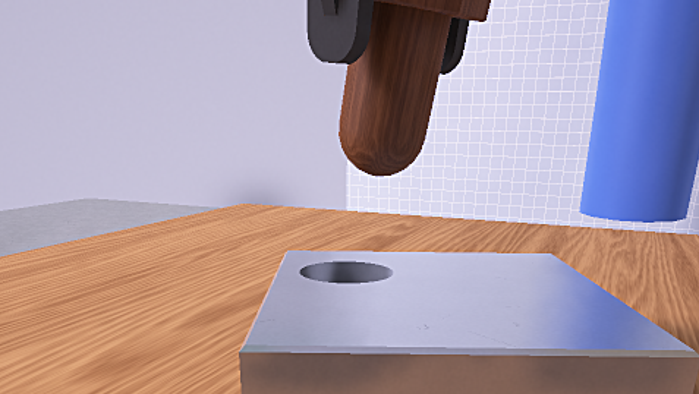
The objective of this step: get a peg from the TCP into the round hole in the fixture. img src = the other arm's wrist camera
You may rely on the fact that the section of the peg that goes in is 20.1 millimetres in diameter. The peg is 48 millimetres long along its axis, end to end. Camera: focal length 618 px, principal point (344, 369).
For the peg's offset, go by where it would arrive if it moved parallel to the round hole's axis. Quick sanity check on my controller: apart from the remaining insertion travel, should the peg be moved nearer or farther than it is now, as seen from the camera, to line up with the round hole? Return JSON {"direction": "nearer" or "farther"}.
{"direction": "farther"}
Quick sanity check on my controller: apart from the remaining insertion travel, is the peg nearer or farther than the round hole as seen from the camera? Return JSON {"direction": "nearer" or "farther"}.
{"direction": "nearer"}
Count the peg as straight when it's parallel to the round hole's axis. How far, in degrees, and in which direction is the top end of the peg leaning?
9° to the right
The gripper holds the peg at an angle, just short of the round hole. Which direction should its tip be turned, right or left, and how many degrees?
Right, 9 degrees
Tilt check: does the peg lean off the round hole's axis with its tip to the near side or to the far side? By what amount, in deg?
Far side, 8°
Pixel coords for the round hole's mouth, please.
(346, 271)
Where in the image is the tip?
(374, 174)
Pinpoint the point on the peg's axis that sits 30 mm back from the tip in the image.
(400, 32)
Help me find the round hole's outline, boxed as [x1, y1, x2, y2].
[299, 261, 393, 283]
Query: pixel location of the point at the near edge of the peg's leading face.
(374, 175)
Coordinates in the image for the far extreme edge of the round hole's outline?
(347, 261)
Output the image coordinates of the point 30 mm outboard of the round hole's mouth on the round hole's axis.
(348, 148)
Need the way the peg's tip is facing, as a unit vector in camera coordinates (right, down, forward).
[-0.16, 0.85, 0.49]
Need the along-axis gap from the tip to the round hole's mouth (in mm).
24 mm
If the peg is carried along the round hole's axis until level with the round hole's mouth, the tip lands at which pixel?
(371, 275)
